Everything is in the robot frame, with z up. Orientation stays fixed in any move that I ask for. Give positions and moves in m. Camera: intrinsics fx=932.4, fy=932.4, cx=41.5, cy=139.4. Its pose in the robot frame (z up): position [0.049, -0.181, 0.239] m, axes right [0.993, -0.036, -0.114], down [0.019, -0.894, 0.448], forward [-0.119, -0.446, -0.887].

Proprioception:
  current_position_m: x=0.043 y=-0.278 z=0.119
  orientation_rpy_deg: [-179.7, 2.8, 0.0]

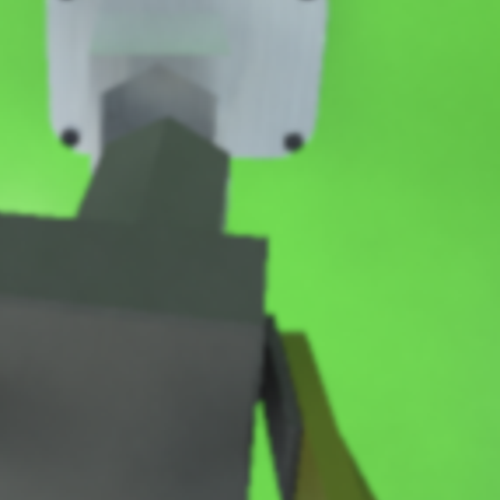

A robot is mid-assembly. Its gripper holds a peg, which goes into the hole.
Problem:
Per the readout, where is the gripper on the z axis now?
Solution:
0.119 m
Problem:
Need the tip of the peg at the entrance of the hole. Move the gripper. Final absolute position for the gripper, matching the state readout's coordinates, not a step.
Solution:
x=0.041 y=-0.275 z=0.098
